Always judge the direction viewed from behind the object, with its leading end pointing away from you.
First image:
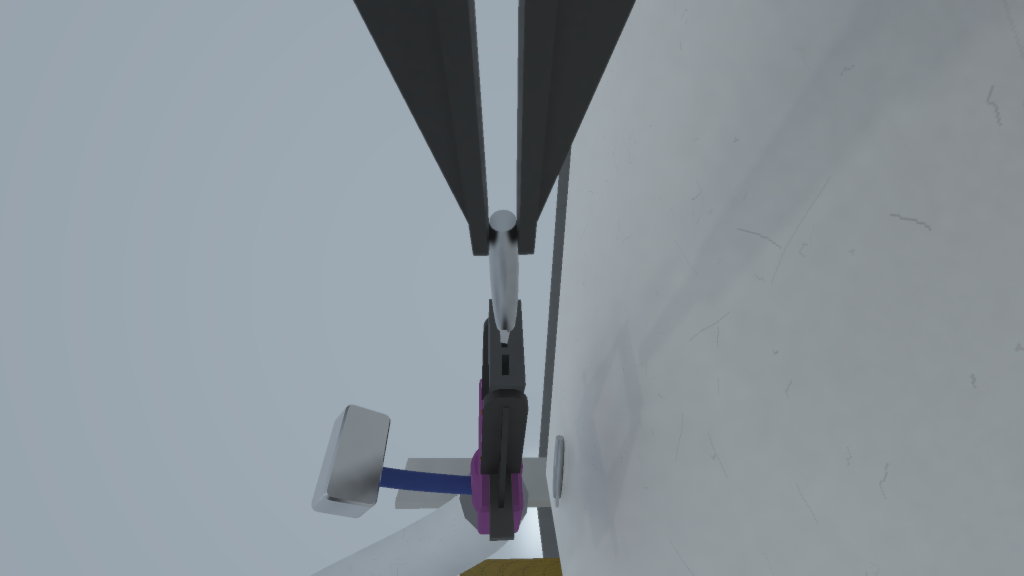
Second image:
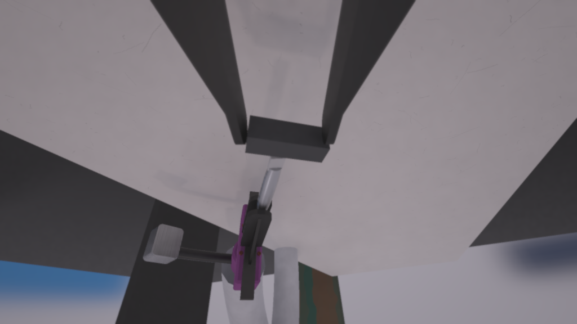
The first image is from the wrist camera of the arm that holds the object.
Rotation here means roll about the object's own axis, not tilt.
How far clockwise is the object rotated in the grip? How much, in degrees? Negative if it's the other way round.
12
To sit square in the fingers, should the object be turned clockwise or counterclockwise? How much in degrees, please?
counterclockwise, 12 degrees
